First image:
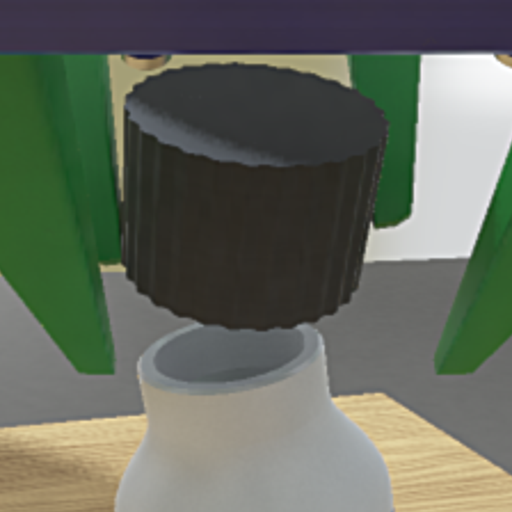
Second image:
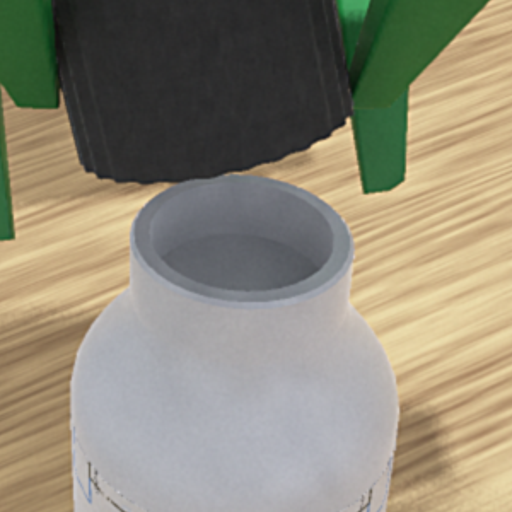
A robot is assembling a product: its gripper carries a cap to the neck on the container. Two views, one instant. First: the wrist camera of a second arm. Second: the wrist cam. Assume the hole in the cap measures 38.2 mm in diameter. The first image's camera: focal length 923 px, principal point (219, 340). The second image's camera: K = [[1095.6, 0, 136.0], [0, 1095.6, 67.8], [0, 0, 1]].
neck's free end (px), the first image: (229, 349)
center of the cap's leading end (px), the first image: (241, 262)
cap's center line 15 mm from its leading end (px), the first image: (248, 188)
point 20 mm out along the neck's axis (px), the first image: (214, 250)
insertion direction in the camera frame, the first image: [0.14, 0.91, 0.38]
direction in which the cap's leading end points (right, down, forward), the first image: [-0.08, 0.81, 0.59]
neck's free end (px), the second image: (241, 232)
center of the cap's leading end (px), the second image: (214, 129)
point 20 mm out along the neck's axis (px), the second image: (247, 126)
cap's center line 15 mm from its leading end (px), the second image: (195, 37)
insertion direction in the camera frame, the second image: [0.00, 0.89, 0.46]
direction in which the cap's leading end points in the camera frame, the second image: [0.22, 0.95, 0.23]
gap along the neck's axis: 17.9 mm
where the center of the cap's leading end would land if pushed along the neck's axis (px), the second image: (211, 223)
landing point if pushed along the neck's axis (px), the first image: (253, 351)

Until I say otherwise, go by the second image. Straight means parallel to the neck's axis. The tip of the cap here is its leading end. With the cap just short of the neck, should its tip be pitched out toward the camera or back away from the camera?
Back away from the camera

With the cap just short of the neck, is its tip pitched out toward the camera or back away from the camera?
Out toward the camera

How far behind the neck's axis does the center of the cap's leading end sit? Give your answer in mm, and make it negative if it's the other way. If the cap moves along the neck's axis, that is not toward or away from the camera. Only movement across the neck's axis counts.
2.1

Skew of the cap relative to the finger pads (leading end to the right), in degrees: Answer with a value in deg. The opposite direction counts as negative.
12.7

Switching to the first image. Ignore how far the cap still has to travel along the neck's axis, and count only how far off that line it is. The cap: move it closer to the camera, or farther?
Farther

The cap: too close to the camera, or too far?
Too close
